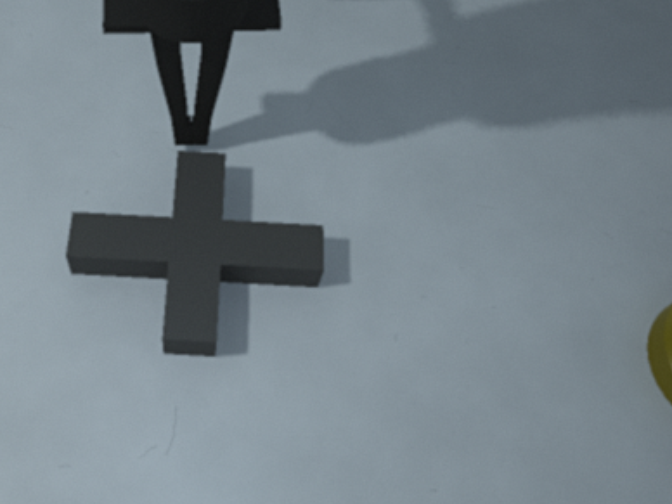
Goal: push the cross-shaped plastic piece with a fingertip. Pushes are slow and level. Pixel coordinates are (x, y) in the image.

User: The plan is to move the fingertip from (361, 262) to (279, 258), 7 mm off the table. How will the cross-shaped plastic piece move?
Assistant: It slides along with almost no turn.
